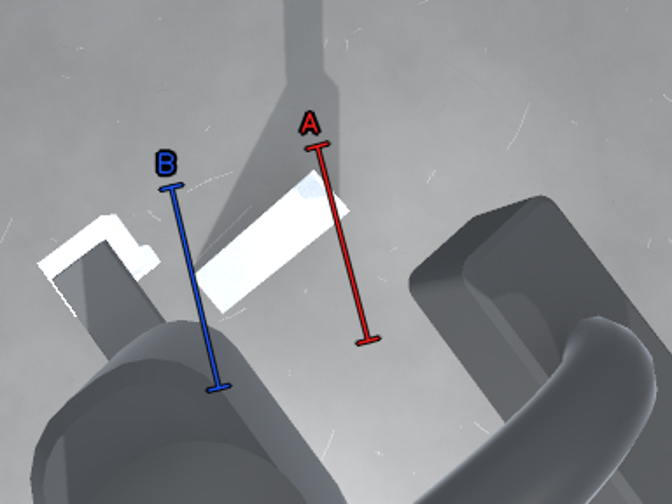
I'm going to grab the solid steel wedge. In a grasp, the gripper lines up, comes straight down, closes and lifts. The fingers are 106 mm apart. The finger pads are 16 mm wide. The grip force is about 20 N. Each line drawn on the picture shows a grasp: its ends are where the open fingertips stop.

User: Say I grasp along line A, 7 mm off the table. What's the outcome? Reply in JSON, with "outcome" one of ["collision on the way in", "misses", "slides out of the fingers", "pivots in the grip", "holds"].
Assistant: {"outcome": "holds"}
